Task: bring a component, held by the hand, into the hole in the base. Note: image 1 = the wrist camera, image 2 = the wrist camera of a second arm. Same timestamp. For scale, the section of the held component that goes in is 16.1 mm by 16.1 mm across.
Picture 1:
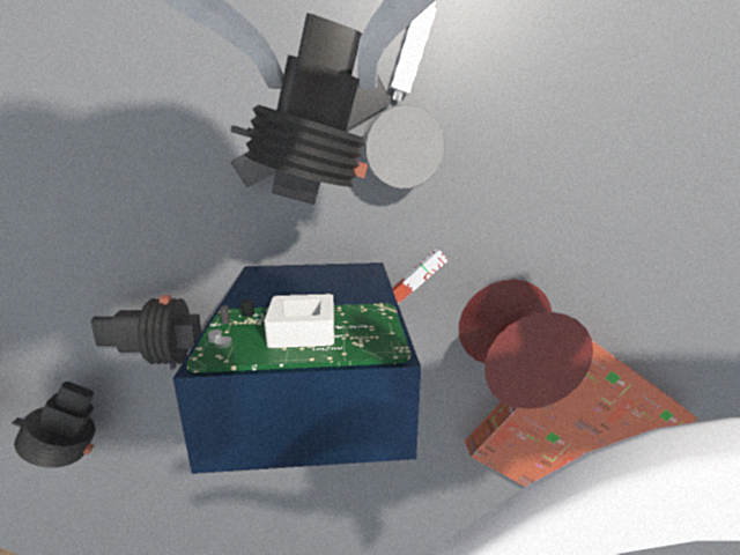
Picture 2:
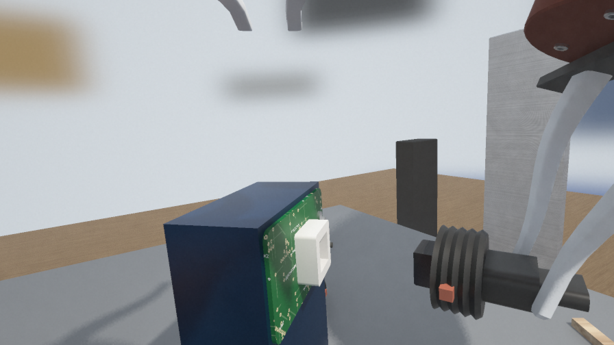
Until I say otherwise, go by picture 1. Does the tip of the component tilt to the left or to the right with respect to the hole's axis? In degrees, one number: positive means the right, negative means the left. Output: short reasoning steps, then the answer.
Tip at [294, 195]
50 mm back along its center line: [327, 55]
If it were straight, that would be at [285, 48]
The difference has a component of 41.7 px to the right
At about 2.94 px/mm, that's 41.7 / 2.94 = 14.2 mm
Its tail end leans asin(14.2 / 50) = 16° that way, so its tip points to the left
So: -16
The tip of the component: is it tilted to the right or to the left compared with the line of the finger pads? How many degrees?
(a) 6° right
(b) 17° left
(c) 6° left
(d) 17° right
b
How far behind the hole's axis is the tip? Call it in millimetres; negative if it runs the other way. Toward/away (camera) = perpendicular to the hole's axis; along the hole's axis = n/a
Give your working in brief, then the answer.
Picture 1: tip at [294, 195], hole at [301, 307]
Picture 2: tip at [417, 261], hole at [324, 251]
Let g be the gap along the axis, d the offset away from picture 1's camera, and s the offset to the right in picture 1
s ≈ 0.2 mm
In picture 1 it looks 42.9 mm out along the axis: 0.91 g + 0.41 d = 42.9
In picture 2 it looks 1.7 mm across the axis (down is positive): 0.87 d + 0.5 s = 1.7
Solving: g = 46.3 mm, d = 1.8 mm
So: 1.8
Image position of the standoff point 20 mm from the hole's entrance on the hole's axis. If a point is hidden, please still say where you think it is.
[298, 262]
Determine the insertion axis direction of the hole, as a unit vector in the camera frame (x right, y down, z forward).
[0.00, 0.94, 0.35]
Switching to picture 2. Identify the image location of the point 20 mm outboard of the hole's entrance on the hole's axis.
[362, 253]
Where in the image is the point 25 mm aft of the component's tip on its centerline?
[477, 272]
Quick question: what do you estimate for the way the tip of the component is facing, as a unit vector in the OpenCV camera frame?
[-0.83, -0.04, 0.56]
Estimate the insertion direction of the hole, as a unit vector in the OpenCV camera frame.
[-0.95, 0.01, 0.30]
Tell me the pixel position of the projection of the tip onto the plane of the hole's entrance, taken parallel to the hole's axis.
[324, 254]
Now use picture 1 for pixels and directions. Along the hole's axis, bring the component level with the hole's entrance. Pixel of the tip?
[301, 305]
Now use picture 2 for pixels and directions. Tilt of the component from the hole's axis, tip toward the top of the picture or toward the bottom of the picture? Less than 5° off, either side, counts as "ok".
up
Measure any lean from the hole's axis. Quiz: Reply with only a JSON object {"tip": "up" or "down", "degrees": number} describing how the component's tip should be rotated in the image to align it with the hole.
{"tip": "down", "degrees": 7}
